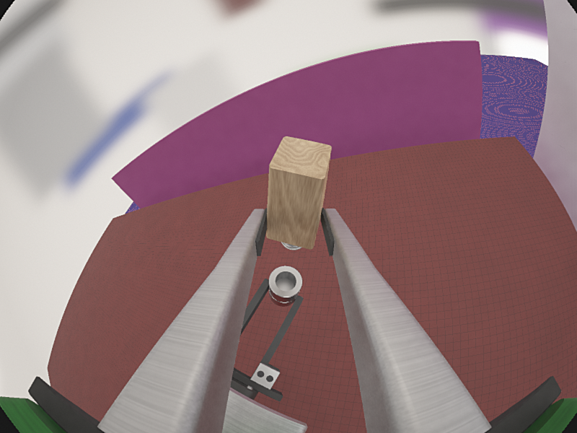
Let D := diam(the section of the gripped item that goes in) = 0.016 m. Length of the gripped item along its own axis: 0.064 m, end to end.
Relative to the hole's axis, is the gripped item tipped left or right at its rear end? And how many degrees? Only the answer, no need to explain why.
left, 2.4°
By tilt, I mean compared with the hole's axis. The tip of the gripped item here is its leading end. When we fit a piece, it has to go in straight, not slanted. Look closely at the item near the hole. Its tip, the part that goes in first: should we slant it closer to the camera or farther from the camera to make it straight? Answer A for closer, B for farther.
A
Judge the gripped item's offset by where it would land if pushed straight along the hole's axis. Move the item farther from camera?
No
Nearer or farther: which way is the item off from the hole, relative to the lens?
Farther
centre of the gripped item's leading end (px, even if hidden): (293, 238)
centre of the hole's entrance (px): (285, 281)
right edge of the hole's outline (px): (296, 283)
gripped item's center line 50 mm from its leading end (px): (299, 181)
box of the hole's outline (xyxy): [275, 271, 296, 291]
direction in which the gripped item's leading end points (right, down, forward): [-0.04, 0.56, 0.83]
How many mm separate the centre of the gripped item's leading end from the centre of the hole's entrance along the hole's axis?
Can't tell exactly at this size: probably 40 to 59 mm. A closer look would settle it.
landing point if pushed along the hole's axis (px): (286, 271)
